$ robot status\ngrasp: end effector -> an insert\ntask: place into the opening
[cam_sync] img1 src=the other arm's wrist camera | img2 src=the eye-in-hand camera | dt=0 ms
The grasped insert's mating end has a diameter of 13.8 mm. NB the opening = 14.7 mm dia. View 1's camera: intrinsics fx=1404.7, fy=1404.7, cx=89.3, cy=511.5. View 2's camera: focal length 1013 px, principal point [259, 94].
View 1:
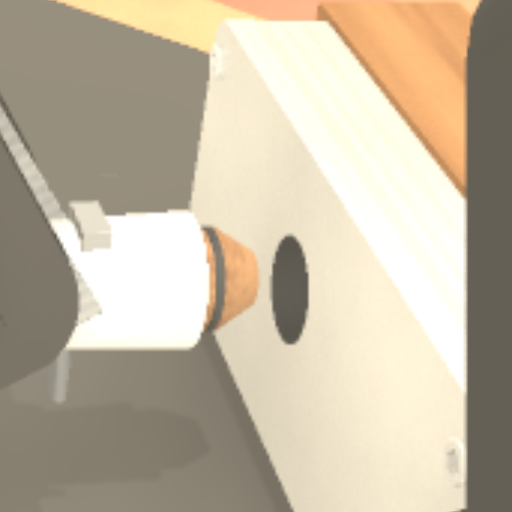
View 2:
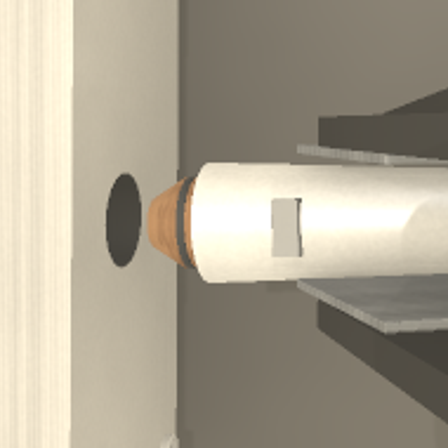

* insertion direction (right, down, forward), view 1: [0.98, -0.06, 0.20]

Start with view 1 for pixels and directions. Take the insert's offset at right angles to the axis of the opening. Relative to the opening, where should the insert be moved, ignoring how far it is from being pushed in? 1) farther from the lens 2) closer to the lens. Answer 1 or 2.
1

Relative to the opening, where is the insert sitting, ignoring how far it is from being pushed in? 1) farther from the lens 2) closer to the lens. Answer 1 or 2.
2
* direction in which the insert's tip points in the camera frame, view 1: [0.97, -0.07, 0.25]
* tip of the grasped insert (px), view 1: [248, 277]

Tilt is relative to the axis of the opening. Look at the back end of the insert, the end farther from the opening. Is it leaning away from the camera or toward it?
Toward it

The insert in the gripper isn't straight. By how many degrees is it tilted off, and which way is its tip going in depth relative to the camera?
3°, tip away from the camera
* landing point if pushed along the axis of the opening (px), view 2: [119, 221]
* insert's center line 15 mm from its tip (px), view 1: [140, 281]
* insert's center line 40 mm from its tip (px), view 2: [420, 220]
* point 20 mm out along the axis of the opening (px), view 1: [145, 295]
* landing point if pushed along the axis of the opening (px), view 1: [292, 276]
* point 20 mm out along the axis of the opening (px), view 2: [248, 223]
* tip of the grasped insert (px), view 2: [156, 222]
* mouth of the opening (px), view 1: [289, 290]
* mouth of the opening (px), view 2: [124, 219]
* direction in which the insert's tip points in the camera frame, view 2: [-0.96, 0.04, 0.28]
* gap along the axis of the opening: 6.1 mm

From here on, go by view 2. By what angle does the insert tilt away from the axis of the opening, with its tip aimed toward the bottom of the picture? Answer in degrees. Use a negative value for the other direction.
+2

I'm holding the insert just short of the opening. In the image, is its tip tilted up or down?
Down
